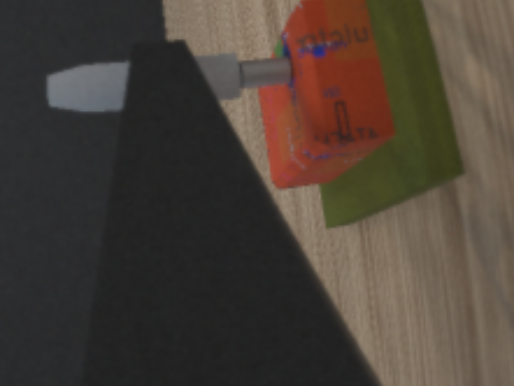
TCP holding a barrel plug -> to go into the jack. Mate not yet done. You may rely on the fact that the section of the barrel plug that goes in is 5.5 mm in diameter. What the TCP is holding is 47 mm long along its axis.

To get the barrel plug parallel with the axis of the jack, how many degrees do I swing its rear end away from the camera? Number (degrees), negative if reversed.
0
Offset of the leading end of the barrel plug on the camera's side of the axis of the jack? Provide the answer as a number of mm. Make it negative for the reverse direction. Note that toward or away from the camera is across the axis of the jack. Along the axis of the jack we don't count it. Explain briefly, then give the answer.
Tip at [291, 69], jack at [287, 65]
Gap along the axis ≈ 0.1 mm
Pushed straight in, it lands at [292, 69]
Its miss has a component of 4.2 px closer to the camera
Scale that way ≈ 1.11 px/mm
Offset = 4.2 / 1.11 = 3.8 mm
Answer: 3.8
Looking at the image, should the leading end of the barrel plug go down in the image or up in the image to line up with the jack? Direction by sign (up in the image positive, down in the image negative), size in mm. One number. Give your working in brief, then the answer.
Tip at [291, 69], jack at [287, 65]
Gap along the axis ≈ 0.1 mm
Pushed straight in, it lands at [292, 69]
Its miss has a component of 4.5 px down in the image
Scale that way ≈ 4.96 px/mm
Offset = 4.5 / 4.96 = 0.9 mm
Answer: 0.9
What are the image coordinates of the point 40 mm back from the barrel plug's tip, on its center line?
[87, 88]
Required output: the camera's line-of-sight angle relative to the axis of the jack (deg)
77°
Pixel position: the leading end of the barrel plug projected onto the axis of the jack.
[287, 65]
